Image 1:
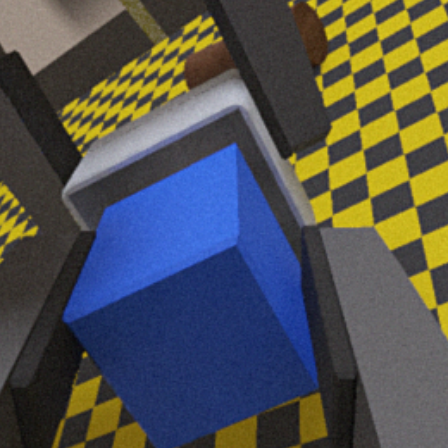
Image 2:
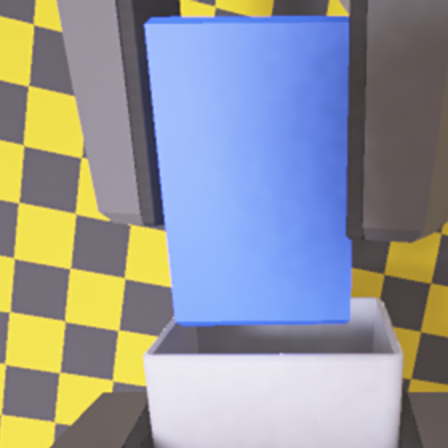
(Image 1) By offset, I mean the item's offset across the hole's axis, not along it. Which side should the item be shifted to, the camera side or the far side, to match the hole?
The far side, 1.0 mm.
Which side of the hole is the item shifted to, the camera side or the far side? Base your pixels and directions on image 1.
The camera side, 1.0 mm.
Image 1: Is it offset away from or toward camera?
Toward
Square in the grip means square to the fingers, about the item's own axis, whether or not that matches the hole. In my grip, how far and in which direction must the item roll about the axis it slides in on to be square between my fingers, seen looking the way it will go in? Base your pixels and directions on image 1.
26° clockwise
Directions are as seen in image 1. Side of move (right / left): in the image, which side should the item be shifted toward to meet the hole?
Left
